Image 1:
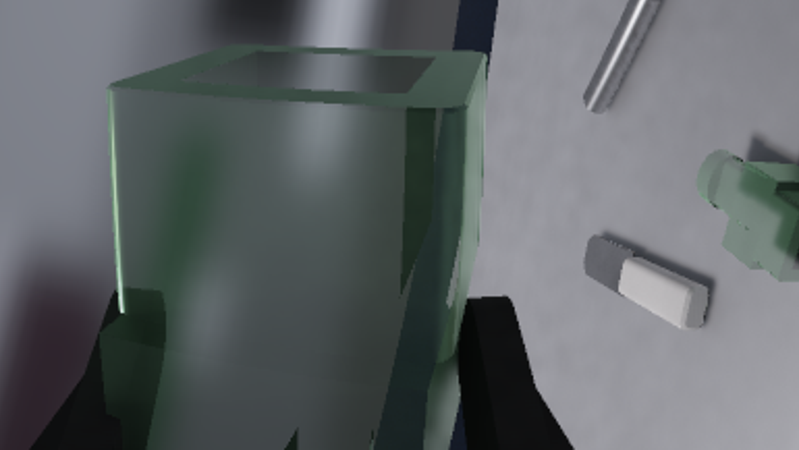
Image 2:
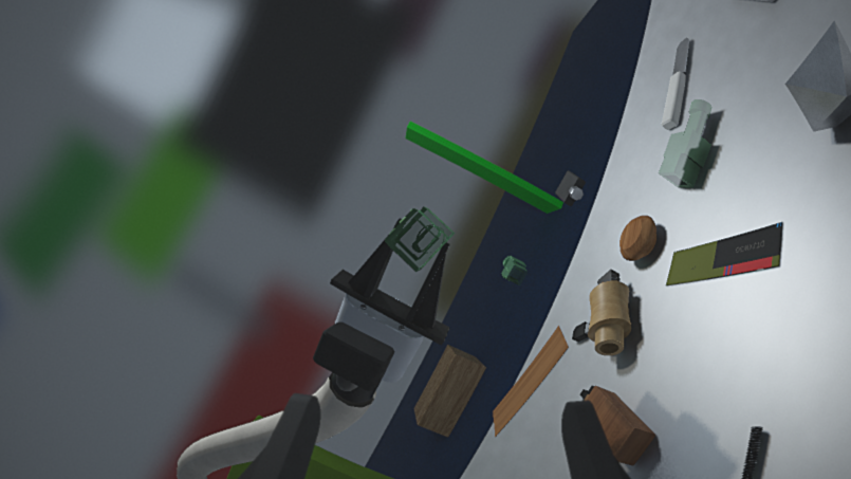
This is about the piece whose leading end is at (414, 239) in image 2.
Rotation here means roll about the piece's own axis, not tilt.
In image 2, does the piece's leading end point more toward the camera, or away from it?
toward
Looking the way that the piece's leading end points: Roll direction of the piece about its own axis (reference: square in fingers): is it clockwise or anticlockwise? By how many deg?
15.5° anticlockwise
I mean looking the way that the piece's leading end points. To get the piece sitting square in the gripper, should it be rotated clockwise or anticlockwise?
clockwise
